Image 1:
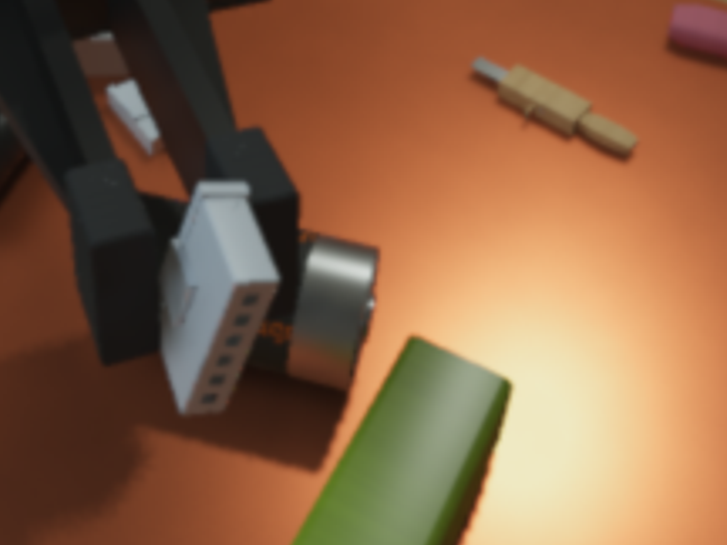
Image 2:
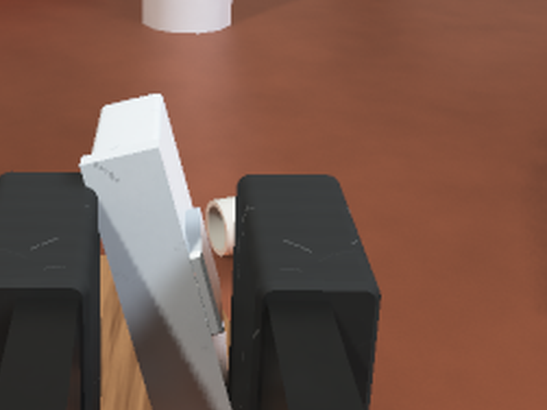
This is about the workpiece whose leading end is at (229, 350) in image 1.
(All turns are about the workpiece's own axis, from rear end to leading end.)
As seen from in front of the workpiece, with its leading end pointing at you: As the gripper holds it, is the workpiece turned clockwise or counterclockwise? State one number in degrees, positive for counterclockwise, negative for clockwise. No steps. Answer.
-15.3
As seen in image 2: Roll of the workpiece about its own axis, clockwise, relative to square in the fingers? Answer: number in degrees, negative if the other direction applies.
-15.3
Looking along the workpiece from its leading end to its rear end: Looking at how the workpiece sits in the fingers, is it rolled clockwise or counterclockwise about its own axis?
Clockwise
